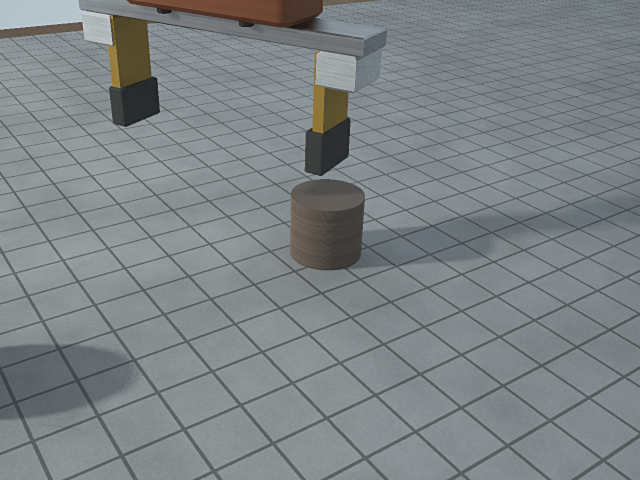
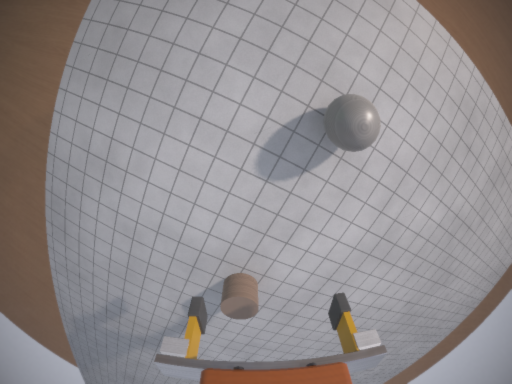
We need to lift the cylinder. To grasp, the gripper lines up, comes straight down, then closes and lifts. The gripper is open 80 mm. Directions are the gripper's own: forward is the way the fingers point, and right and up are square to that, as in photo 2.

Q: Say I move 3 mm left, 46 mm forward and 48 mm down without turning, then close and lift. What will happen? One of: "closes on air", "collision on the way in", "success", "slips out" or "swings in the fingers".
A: success

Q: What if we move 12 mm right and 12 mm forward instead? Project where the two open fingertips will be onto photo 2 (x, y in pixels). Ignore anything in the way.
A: (225, 294) and (342, 289)

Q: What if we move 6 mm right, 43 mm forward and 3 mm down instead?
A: (221, 267) and (323, 265)
